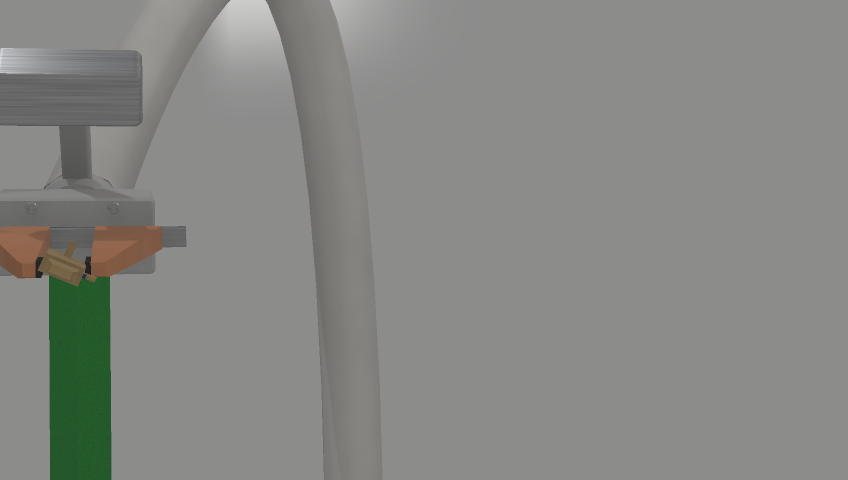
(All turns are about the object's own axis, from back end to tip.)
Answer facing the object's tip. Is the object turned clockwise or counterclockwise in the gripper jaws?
Clockwise
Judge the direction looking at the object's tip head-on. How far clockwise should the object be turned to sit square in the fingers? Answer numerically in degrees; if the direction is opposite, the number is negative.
-24
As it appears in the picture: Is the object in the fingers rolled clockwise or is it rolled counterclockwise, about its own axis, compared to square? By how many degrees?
Clockwise, 24 deg
